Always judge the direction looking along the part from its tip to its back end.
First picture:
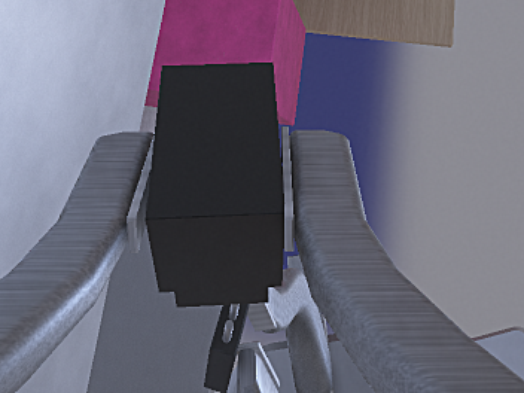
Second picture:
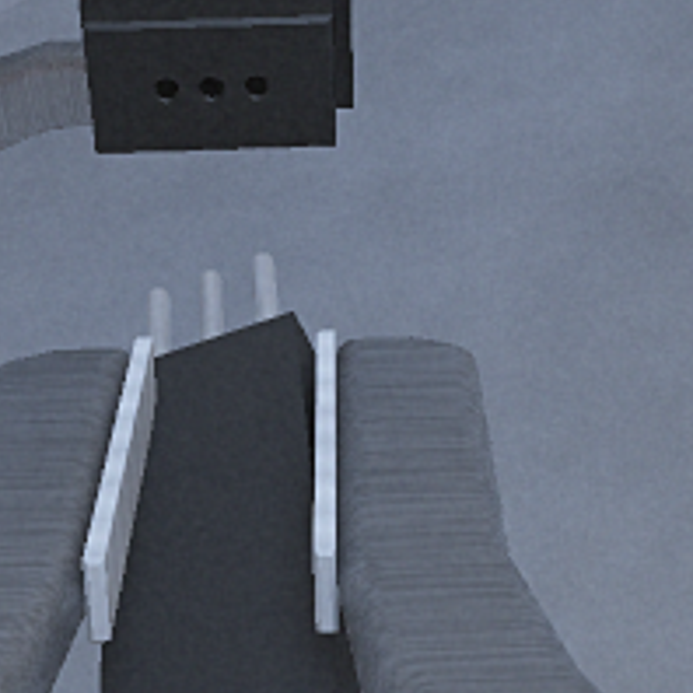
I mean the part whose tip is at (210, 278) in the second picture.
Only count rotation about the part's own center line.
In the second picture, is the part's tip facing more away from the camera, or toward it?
Away
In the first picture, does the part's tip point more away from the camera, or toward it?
Toward
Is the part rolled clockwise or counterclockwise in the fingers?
Clockwise
